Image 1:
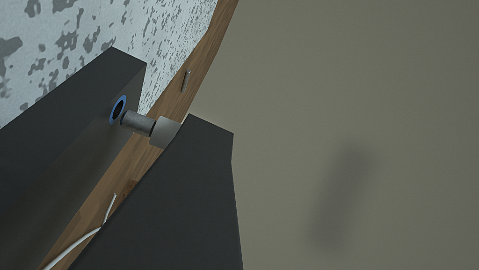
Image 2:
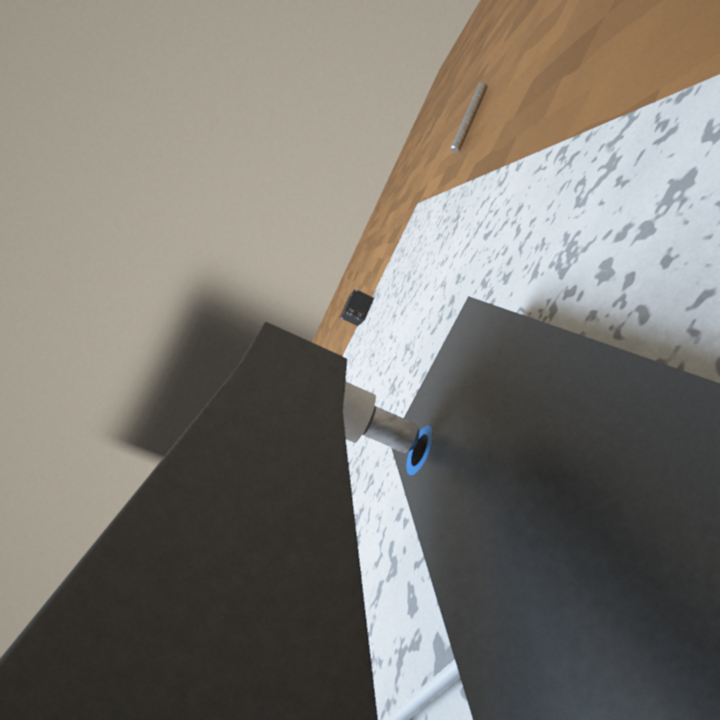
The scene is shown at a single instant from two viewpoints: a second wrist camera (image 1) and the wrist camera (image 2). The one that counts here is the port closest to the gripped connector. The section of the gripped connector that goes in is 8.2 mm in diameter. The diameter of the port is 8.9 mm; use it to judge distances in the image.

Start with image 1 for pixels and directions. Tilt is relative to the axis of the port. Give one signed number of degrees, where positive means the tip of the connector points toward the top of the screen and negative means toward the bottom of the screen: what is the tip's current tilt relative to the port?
-2
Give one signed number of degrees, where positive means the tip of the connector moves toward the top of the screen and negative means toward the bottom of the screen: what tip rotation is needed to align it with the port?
2
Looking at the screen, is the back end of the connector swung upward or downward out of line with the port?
upward
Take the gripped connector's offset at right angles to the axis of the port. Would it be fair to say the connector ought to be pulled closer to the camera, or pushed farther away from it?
pulled
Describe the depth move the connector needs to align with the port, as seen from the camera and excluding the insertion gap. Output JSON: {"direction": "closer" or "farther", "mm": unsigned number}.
{"direction": "closer", "mm": 1}
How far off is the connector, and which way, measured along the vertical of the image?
2 mm toward the bottom
